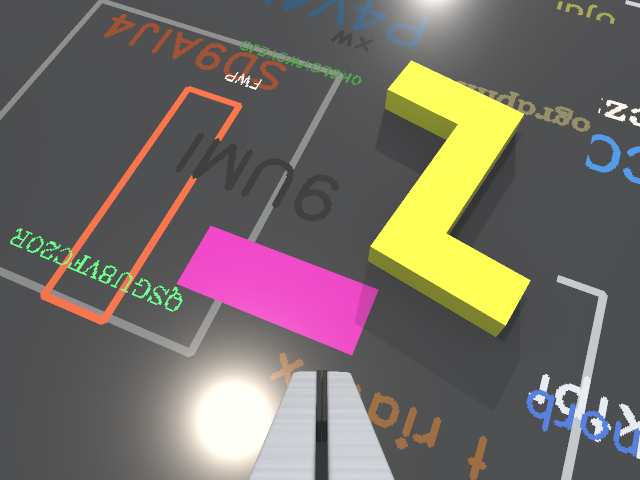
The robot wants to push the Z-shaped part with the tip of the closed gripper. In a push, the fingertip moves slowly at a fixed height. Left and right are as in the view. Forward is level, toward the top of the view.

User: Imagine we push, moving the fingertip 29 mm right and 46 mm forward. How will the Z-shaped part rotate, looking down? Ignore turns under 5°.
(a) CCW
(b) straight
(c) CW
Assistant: b
